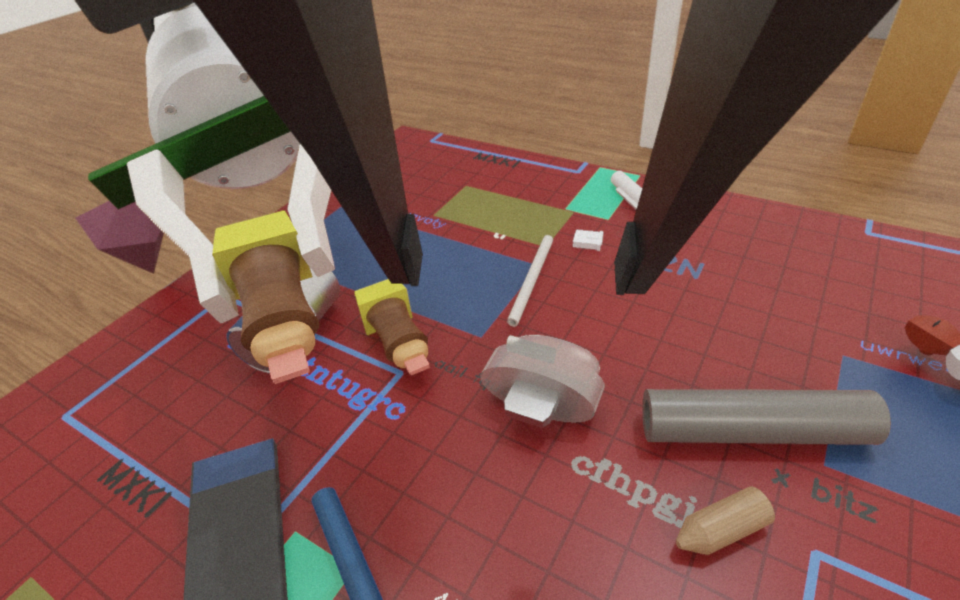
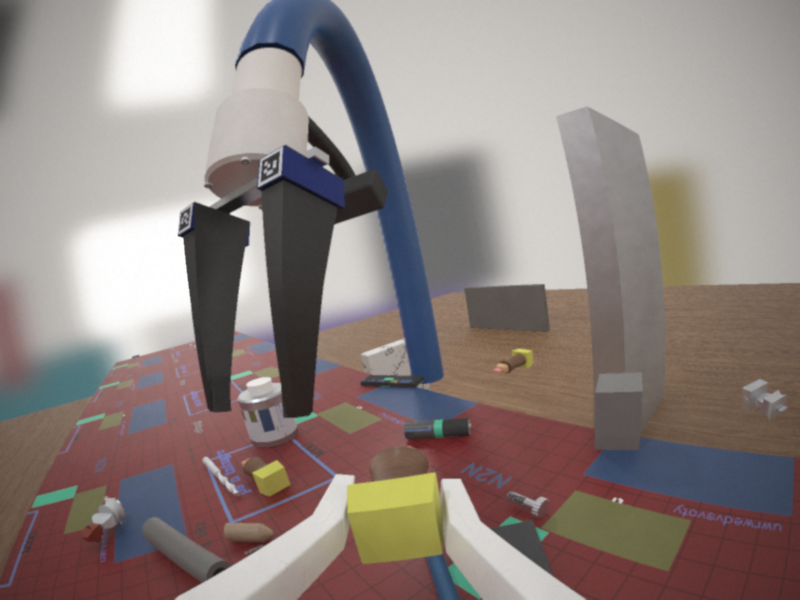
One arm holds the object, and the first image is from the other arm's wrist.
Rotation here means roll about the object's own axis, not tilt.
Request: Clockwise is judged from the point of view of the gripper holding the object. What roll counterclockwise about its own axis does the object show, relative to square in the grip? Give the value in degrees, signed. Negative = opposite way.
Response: 12

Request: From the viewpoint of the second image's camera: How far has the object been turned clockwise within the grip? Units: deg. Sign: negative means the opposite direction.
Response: -12

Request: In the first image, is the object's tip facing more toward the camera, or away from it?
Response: Toward

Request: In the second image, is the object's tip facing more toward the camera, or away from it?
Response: Away

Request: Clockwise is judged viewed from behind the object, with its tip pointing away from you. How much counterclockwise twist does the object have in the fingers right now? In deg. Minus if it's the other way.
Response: 12

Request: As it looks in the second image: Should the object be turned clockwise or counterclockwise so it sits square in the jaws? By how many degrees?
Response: Clockwise, 12°
